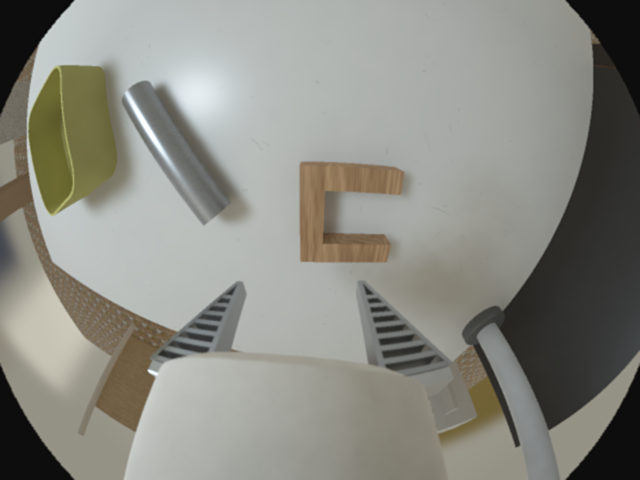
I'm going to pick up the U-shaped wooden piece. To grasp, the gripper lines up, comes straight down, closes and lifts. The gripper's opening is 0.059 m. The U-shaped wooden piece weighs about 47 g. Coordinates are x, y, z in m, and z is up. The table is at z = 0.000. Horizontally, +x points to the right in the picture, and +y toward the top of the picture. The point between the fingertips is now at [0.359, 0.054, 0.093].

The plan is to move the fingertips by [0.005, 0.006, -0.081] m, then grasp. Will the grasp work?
Yes

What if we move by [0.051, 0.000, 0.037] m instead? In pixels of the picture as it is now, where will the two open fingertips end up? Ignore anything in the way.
[348, 351] and [470, 331]

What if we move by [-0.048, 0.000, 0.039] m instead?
[143, 331] and [248, 351]

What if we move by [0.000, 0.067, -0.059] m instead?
[257, 145] and [348, 142]

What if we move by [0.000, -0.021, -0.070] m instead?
[271, 250] and [341, 249]

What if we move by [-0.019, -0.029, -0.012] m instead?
[232, 305] and [319, 307]

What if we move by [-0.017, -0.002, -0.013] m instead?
[225, 275] and [323, 275]

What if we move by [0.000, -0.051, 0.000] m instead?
[262, 341] and [347, 341]

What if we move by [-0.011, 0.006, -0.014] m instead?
[231, 263] and [333, 262]
